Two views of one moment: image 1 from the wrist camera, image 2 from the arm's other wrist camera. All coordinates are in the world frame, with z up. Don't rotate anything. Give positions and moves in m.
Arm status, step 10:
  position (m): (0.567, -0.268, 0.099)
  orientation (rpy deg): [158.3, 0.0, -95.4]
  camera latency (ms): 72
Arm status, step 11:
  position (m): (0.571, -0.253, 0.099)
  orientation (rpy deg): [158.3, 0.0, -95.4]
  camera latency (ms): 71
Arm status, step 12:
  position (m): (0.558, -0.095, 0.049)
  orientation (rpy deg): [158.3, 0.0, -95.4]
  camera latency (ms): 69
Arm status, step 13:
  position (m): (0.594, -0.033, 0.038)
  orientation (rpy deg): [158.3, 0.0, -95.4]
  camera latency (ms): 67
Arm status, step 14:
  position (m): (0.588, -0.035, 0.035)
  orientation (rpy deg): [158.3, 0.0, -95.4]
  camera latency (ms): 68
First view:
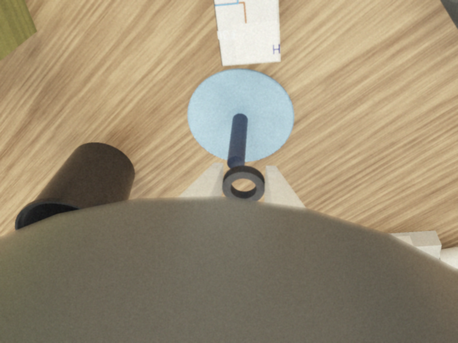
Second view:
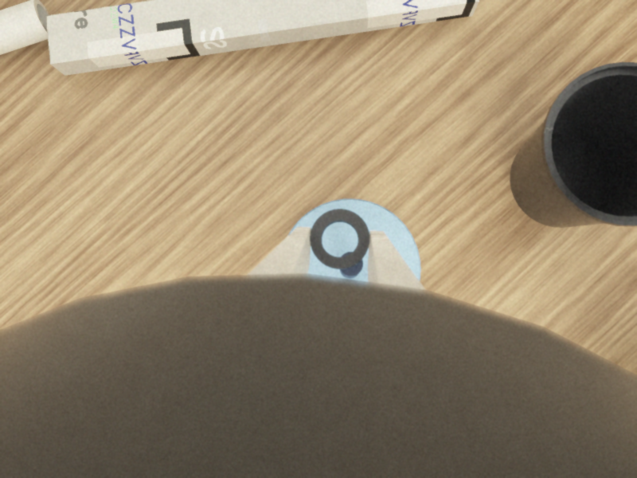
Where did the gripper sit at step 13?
(0.594, -0.033, 0.038)
